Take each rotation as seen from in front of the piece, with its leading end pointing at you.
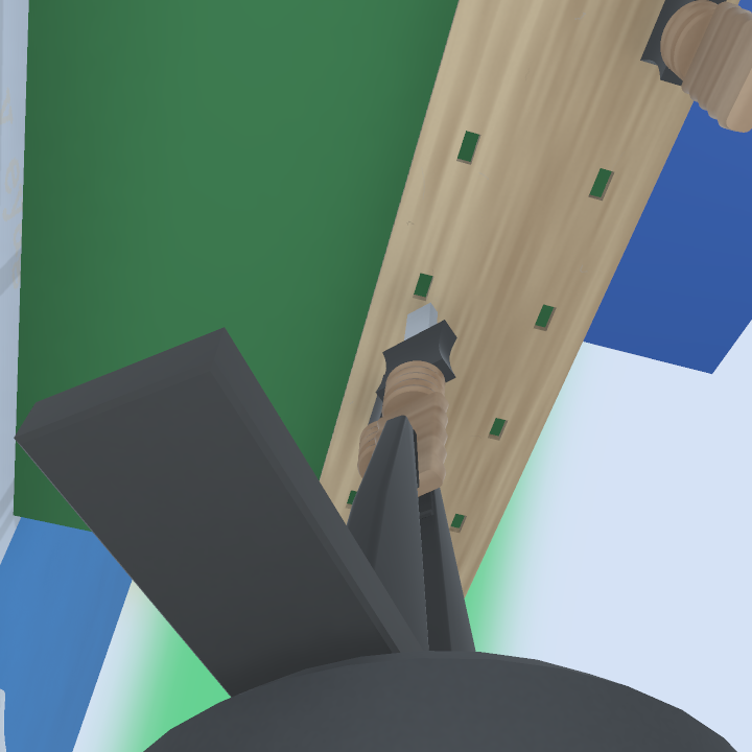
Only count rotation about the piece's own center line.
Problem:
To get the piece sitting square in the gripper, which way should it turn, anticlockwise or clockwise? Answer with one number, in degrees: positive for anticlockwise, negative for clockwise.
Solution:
10
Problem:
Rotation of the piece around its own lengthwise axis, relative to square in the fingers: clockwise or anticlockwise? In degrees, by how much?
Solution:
Clockwise, 10°
